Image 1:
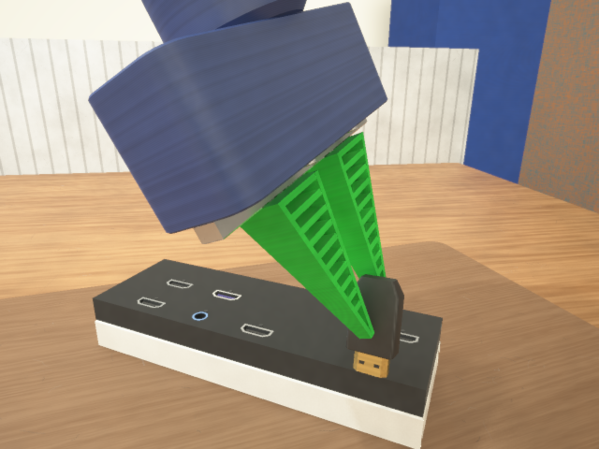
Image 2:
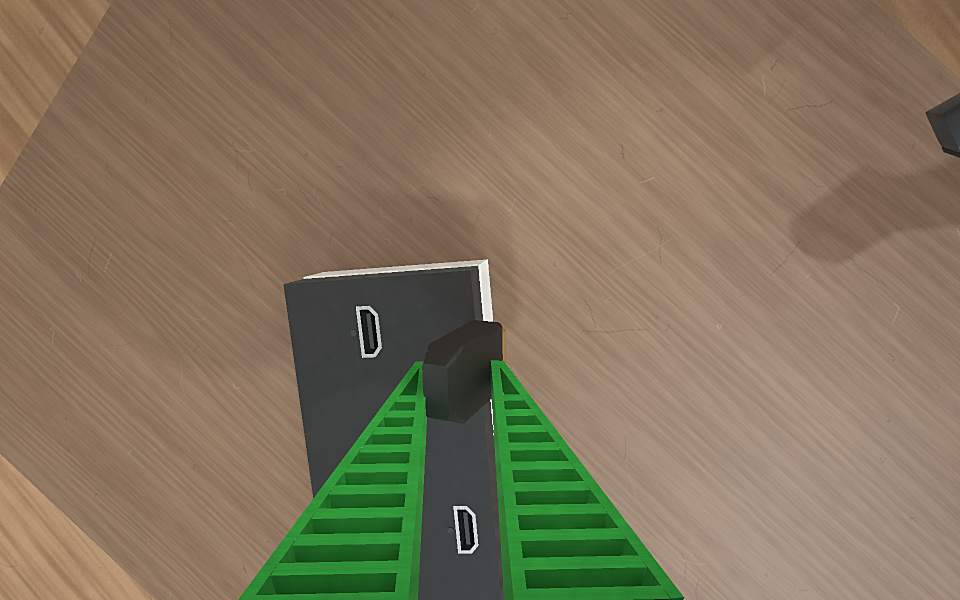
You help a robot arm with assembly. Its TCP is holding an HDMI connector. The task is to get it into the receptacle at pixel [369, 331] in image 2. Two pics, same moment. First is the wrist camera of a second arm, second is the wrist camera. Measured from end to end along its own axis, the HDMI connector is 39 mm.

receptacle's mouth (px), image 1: (400, 336)
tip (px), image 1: (369, 372)
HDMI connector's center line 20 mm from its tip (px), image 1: (374, 324)
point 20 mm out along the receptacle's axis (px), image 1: (404, 300)
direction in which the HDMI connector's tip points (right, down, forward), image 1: [-0.08, 0.99, 0.09]
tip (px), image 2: (499, 346)
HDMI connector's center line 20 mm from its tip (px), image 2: (470, 367)
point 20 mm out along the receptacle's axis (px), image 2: (344, 346)
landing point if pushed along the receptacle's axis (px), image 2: (502, 340)
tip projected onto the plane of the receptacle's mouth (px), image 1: (368, 387)
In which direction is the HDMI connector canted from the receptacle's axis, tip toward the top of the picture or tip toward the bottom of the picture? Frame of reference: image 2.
up
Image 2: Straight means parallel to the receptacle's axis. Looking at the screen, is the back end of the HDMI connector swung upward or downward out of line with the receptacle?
downward
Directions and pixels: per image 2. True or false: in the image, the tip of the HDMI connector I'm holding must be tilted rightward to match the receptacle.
False
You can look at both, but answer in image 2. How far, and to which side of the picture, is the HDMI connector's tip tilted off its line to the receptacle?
14° to the right
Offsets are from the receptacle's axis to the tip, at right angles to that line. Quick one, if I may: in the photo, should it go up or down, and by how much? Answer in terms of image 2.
Up, 1 mm
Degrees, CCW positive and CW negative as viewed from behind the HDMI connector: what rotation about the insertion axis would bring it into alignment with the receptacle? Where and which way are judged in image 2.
5°
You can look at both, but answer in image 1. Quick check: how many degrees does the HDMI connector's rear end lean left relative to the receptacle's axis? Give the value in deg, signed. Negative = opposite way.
-1
